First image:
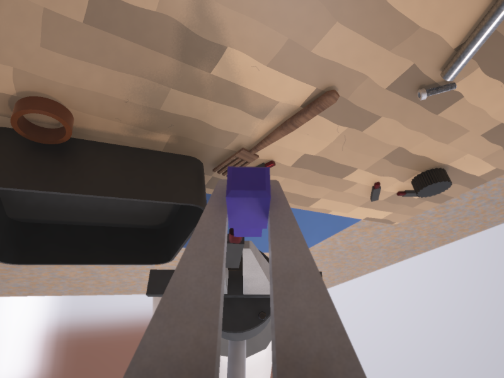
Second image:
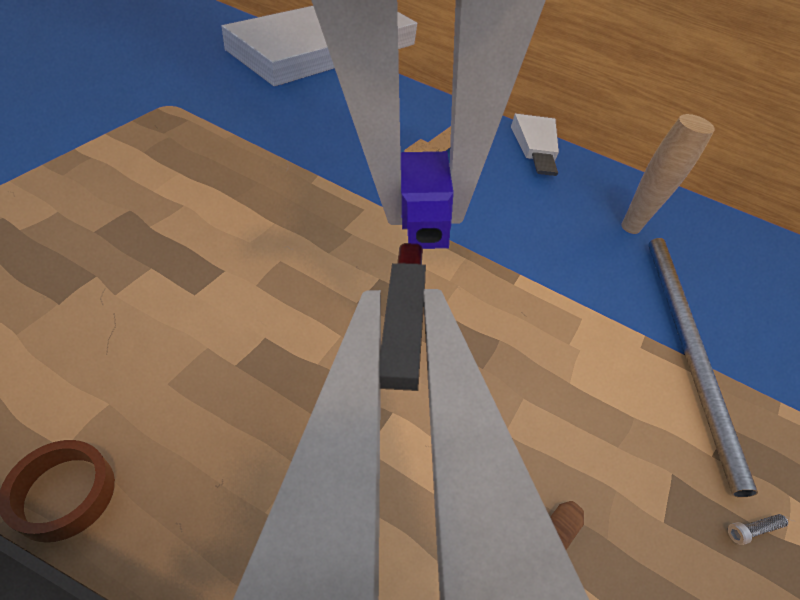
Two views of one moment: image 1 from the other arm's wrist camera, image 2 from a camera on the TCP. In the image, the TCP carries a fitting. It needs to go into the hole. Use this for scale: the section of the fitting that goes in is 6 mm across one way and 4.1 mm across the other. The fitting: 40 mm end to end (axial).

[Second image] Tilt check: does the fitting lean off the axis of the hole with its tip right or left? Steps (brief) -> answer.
Tip at [411, 249]
30 mm back along its center line: [401, 343]
If it were straight, that would be at [415, 341]
The difference has a component of 13.3 px left
At about 4.74 px/mm, that's 13.3 / 4.74 = 2.8 mm
Its back end leans asin(2.8 / 30) = 5° that way, so its tip points right
Final answer: Right

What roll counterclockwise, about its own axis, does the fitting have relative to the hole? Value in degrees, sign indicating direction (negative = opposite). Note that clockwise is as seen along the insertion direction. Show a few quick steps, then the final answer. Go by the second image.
Across its tip, its midline runs from [399, 248] to [422, 249]
Matched to the hole, that would run from [399, 248] to [422, 249]
So it's rolled about 0°
Final answer: 0

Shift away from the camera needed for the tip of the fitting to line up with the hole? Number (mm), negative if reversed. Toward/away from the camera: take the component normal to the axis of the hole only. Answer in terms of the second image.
0.0

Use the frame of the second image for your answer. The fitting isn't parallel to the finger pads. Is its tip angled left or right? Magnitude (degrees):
5° right

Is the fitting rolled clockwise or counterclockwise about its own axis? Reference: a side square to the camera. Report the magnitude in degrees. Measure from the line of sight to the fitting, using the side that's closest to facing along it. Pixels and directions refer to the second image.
4° counterclockwise
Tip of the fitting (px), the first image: [236, 231]
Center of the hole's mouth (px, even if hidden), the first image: [247, 226]
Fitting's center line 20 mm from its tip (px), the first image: [233, 249]
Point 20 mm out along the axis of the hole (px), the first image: [247, 246]
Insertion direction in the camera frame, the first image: [0.02, -0.54, -0.84]
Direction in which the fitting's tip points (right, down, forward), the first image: [0.11, -0.52, -0.85]
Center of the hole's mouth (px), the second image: [429, 235]
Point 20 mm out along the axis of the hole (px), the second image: [433, 290]
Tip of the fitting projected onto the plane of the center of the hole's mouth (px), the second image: [410, 236]
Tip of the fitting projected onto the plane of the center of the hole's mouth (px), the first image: [236, 225]

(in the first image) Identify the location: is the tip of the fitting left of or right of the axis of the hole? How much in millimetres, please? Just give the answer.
4.8 mm left

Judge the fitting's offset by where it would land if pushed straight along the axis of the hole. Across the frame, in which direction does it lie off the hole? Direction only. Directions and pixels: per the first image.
left
